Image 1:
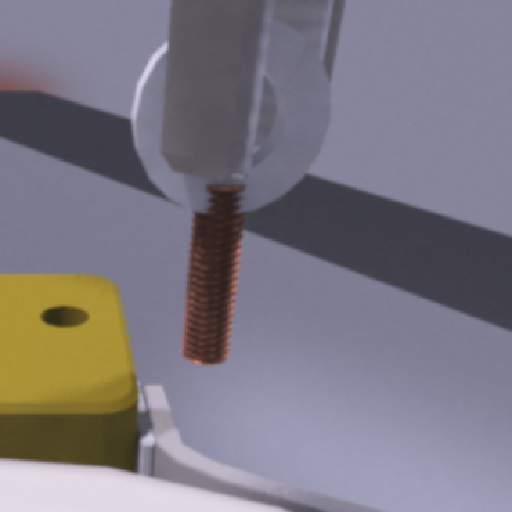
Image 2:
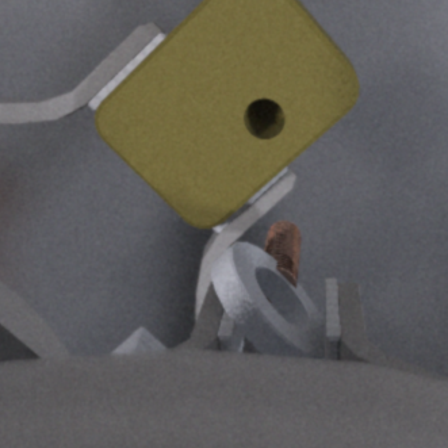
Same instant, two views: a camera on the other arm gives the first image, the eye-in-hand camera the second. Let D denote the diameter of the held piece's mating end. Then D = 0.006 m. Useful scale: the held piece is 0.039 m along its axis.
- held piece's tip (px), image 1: (204, 355)
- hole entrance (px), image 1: (64, 316)
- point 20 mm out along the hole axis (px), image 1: (65, 172)
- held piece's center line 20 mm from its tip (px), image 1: (220, 197)
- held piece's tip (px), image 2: (284, 235)
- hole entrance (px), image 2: (264, 119)
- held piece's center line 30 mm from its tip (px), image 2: (272, 310)
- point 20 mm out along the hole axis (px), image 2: (253, 146)
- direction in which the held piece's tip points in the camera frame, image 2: [-0.01, -0.35, 0.94]
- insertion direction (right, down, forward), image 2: [-0.02, -0.36, 0.93]
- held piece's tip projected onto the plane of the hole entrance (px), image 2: (284, 235)
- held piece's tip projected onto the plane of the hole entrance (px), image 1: (204, 356)
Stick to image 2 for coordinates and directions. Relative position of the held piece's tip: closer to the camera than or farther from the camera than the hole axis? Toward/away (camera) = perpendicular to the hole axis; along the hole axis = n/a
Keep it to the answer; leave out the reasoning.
farther
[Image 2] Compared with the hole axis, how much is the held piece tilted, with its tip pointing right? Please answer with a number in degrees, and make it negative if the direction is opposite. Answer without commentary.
+0.4
